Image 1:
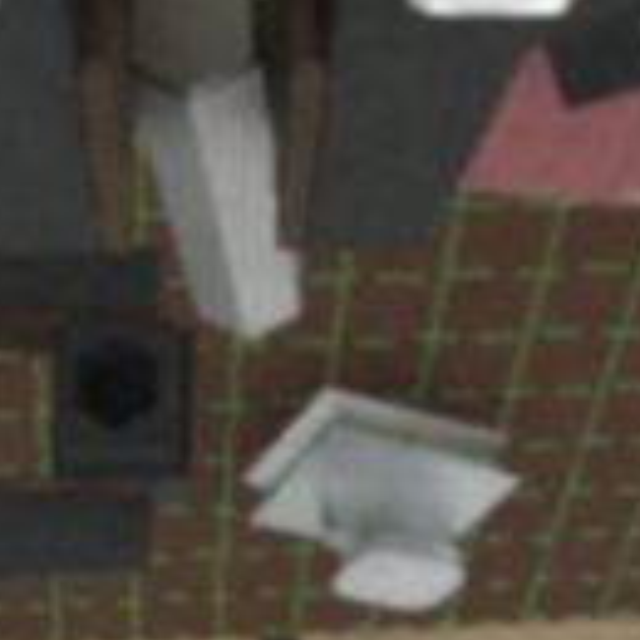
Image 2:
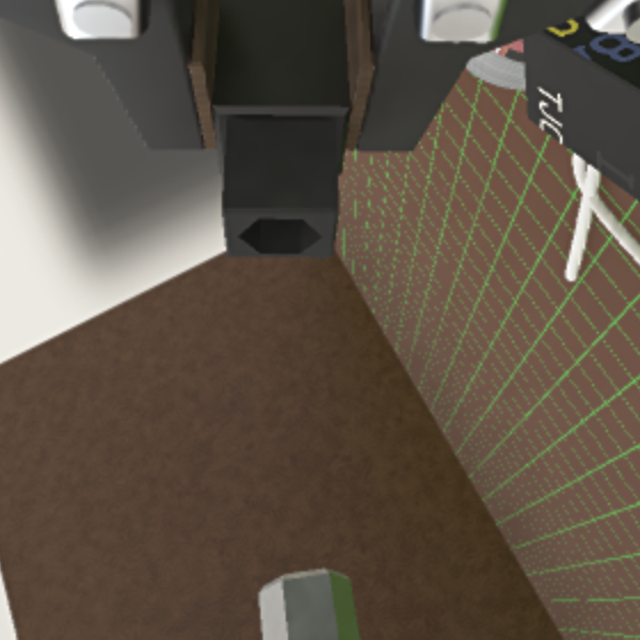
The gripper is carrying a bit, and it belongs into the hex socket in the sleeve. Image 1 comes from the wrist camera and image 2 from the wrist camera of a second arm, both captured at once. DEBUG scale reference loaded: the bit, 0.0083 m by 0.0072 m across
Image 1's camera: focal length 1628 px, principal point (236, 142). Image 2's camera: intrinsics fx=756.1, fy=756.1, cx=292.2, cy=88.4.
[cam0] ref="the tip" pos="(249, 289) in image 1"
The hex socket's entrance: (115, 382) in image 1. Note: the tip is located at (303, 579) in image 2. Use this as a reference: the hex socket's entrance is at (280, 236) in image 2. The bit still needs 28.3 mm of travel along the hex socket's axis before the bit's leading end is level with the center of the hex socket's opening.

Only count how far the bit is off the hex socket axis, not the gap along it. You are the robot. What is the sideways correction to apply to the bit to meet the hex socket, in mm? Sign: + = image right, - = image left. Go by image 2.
-2.2 mm
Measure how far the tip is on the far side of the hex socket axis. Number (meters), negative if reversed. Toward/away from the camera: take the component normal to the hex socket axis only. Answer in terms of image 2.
0.0114
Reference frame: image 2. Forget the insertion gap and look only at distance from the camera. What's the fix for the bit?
Move it toward the camera.
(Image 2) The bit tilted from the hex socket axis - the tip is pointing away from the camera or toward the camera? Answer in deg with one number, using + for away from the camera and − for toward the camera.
6
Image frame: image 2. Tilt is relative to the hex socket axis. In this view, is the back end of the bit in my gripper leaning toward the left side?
No
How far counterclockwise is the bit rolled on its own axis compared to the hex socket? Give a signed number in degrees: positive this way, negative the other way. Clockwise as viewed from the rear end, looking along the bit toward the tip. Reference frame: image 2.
0
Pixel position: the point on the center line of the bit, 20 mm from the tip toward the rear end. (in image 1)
(224, 176)
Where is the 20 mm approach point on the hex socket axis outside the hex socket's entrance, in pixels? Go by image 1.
(99, 339)
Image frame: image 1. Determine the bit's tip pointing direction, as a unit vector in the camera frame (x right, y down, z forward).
[0.08, 0.43, 0.90]
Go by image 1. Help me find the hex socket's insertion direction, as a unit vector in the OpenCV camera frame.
[-0.01, 0.30, 0.95]
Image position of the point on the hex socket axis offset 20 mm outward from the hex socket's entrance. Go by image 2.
(278, 449)
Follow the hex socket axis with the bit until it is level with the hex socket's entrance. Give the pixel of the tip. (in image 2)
(301, 283)
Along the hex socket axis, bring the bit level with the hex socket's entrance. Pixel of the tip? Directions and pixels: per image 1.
(243, 358)
